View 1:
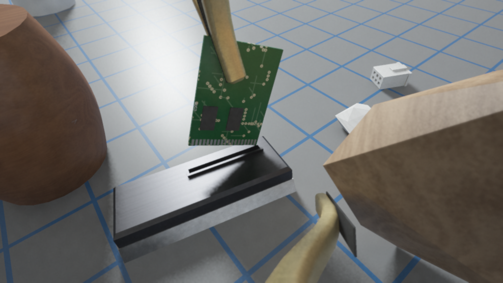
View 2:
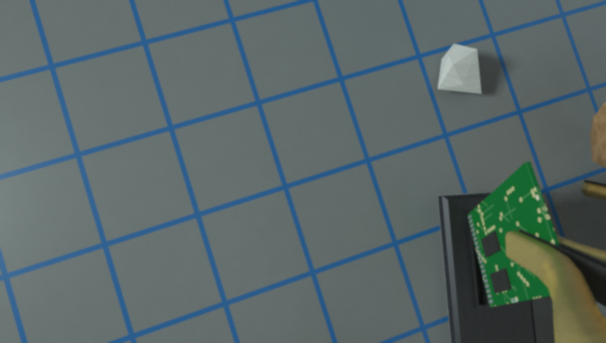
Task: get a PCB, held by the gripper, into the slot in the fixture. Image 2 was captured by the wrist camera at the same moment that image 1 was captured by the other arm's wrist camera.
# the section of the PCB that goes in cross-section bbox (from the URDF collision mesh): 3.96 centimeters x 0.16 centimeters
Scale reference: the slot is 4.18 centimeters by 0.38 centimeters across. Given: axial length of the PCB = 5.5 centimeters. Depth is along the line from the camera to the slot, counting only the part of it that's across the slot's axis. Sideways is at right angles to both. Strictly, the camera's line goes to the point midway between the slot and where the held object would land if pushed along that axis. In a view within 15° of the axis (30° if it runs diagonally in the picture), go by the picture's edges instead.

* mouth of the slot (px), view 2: [478, 258]
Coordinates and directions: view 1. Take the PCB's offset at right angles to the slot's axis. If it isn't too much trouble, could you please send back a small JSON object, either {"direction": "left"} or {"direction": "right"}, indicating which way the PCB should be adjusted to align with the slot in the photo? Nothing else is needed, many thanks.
{"direction": "left"}
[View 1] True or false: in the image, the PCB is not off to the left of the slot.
True
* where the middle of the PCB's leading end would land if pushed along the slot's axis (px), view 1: [226, 155]
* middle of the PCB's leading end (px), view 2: [479, 258]
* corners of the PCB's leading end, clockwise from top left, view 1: [187, 144], [255, 143], [256, 145], [188, 146]
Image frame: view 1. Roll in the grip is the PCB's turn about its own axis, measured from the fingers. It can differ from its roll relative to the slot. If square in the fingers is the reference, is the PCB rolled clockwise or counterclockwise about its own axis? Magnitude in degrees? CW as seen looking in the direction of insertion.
0 degrees
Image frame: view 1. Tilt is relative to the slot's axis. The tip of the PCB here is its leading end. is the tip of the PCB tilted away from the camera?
no
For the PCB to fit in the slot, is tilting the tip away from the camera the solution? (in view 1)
Yes
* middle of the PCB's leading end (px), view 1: [223, 144]
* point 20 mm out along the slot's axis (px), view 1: [218, 128]
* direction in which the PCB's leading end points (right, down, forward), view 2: [0.08, 0.42, 0.90]
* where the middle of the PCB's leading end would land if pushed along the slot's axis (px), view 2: [472, 255]
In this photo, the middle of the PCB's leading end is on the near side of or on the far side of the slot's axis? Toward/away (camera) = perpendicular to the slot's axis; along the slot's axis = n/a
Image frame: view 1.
far side
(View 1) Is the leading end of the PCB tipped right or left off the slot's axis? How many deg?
21 degrees left
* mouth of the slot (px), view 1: [225, 158]
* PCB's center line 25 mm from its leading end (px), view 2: [504, 244]
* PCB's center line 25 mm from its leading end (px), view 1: [233, 103]
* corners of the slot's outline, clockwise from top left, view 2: [470, 212], [478, 212], [487, 304], [478, 305]
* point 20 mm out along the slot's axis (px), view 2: [500, 267]
